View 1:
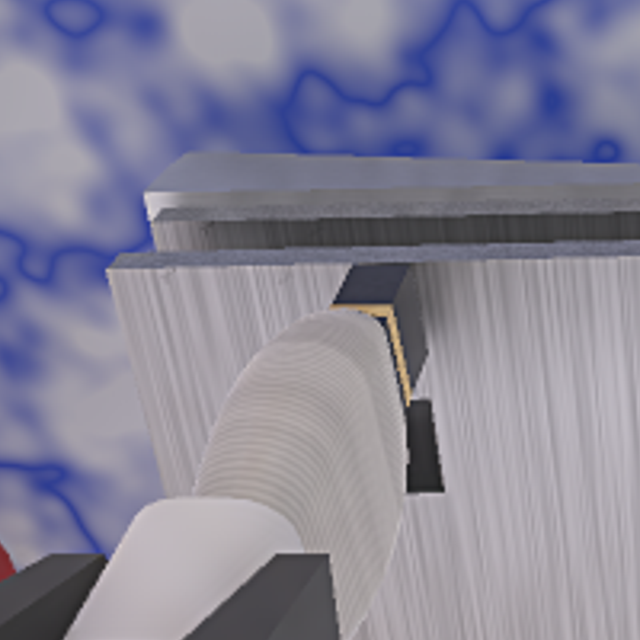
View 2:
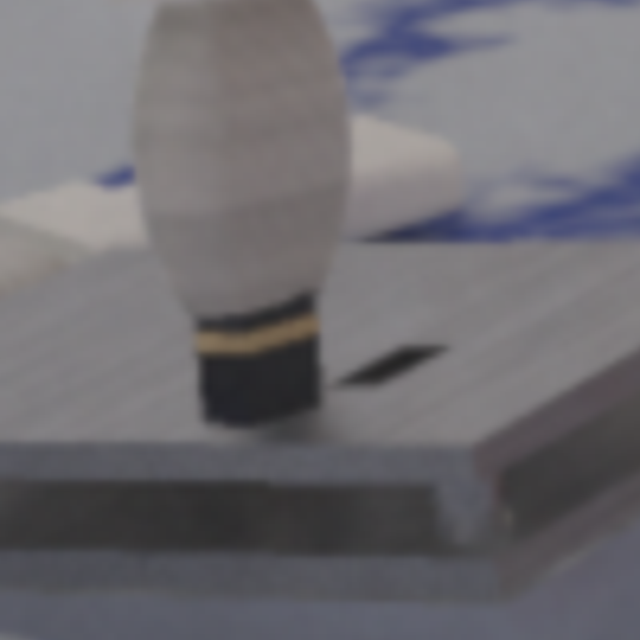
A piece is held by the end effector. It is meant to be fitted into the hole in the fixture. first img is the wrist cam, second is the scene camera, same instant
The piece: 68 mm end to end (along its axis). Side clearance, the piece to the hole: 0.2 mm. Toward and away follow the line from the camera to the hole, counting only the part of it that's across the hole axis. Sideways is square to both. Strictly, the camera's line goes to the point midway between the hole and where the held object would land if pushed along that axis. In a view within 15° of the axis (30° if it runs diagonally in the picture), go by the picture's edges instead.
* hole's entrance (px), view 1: (406, 447)
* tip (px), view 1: (392, 306)
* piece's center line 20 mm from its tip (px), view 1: (307, 496)
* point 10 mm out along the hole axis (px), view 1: (376, 524)
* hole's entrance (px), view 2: (389, 366)
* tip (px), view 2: (263, 416)
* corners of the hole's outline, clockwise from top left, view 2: (328, 386), (399, 347), (449, 347), (378, 386)
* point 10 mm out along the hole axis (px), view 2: (360, 234)
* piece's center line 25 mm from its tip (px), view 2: (237, 62)
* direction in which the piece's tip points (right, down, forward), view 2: [0.03, 0.98, 0.20]
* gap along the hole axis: 0.8 mm
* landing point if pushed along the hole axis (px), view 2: (266, 427)
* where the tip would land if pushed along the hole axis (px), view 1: (395, 301)
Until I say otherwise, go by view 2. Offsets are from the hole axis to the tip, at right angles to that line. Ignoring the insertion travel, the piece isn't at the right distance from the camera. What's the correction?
Move it farther from the camera.
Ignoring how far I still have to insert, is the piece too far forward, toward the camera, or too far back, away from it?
It's too far forward.
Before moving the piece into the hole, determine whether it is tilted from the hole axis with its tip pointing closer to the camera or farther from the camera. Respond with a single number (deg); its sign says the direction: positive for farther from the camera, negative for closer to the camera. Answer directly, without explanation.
-4
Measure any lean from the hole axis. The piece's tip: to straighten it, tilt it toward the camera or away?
Away, by 4°.
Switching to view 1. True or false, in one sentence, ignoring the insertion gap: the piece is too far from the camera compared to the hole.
False, it is not too far from the camera.
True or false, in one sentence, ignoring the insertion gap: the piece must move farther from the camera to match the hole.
True, it must move farther from the camera.
